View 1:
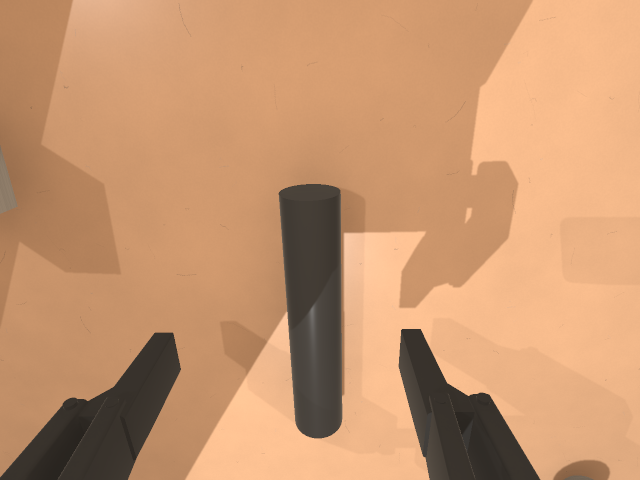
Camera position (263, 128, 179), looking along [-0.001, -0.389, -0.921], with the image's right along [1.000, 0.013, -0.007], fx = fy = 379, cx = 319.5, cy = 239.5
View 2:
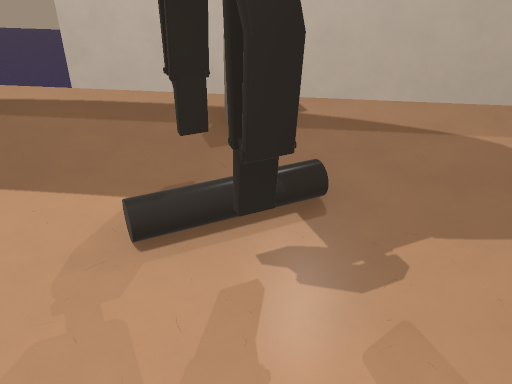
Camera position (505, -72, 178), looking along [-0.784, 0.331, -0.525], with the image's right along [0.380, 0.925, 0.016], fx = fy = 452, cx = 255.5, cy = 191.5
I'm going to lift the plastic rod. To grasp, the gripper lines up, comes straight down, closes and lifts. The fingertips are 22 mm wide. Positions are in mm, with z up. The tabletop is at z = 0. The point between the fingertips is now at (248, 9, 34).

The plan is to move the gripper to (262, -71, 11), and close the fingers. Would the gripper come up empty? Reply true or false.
true

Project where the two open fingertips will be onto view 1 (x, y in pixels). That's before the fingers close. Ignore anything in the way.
(230, 432) and (403, 430)

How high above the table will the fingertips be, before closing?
11 mm

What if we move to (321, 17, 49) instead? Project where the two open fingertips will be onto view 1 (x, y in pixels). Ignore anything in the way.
(331, 363) and (578, 360)

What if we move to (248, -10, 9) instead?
(197, 351) and (388, 348)
